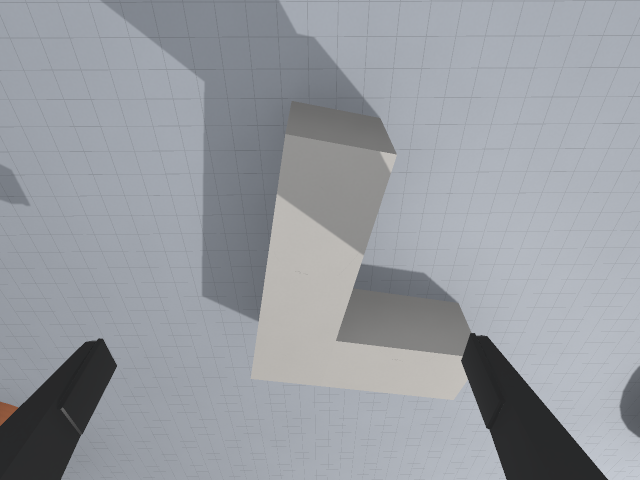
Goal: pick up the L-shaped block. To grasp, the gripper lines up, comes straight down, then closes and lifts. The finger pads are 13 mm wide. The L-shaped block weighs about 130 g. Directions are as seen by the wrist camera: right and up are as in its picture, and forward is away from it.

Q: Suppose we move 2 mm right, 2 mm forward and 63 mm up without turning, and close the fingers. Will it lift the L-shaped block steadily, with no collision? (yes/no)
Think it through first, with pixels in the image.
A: Open fingertips: (122, 147) and (470, 142)
Their height above the table: 9 mm
Way in: clear.
The fingers overlap it by 21 mm from their tips.
Width at the pads: 29 mm
Once gripped, the pads press on it about 5° from head-on.
Weight: about 130 g
Center of mass: (342, 295), 59 mm horizontally from the middle of where it's gripped
The pads can hold that.
Answer: yes
